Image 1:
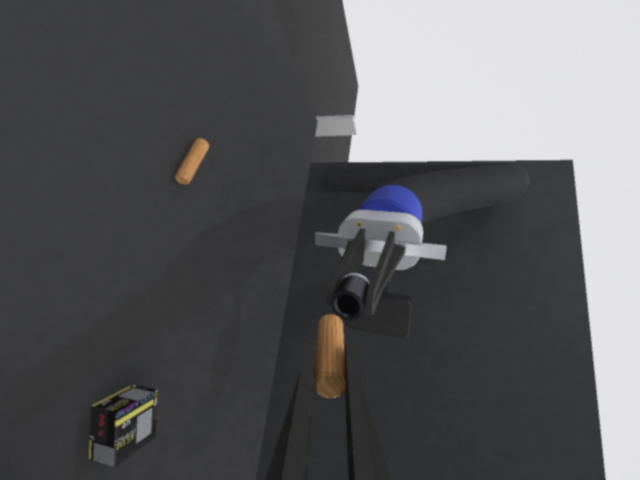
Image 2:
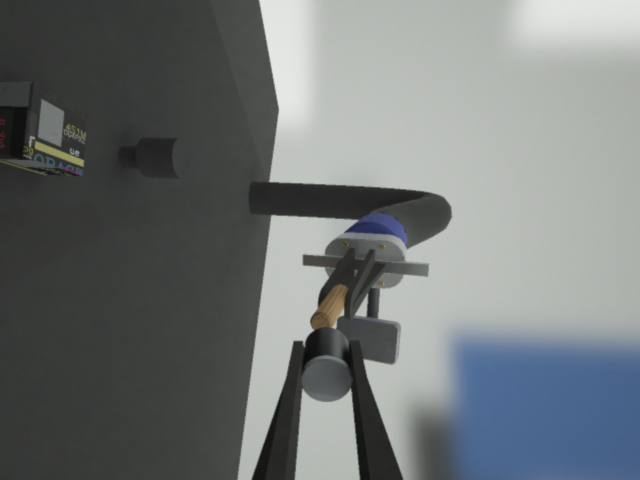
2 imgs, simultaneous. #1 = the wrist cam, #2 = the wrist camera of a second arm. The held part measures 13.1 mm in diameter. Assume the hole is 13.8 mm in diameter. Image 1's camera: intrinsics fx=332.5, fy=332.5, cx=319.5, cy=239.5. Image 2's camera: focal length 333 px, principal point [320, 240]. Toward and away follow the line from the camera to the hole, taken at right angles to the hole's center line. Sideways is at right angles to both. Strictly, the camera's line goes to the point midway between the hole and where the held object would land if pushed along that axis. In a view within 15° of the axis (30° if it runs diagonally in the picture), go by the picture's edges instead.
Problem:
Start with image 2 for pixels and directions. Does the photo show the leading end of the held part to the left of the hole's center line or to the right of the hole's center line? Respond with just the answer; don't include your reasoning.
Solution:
Left
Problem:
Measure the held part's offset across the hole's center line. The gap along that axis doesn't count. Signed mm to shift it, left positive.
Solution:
-3.0 mm
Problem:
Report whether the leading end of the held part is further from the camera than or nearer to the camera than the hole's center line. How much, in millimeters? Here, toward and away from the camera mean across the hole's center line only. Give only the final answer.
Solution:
Further, 2.3 mm
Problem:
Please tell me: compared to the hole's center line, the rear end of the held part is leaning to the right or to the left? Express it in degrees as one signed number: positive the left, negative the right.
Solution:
-16
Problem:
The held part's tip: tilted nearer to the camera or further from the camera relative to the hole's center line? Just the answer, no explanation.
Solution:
Nearer
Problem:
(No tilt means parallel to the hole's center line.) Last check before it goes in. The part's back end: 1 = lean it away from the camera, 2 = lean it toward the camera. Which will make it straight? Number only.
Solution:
2
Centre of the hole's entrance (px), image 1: [347, 305]
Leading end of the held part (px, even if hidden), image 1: [330, 323]
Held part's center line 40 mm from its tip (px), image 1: [329, 373]
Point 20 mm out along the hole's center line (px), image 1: [338, 324]
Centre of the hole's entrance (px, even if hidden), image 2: [326, 346]
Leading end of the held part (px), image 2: [320, 324]
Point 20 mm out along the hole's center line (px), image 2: [326, 324]
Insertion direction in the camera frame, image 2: [-0.01, 0.28, -0.96]
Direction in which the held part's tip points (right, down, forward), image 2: [-0.30, 0.20, -0.93]
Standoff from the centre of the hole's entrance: 23.9 mm
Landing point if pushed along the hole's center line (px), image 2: [320, 350]
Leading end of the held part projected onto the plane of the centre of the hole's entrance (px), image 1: [342, 301]
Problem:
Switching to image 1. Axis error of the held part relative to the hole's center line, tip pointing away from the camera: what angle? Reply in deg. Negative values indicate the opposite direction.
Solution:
+10
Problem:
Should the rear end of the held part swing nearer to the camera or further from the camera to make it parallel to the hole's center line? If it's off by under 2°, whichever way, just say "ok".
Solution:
Further
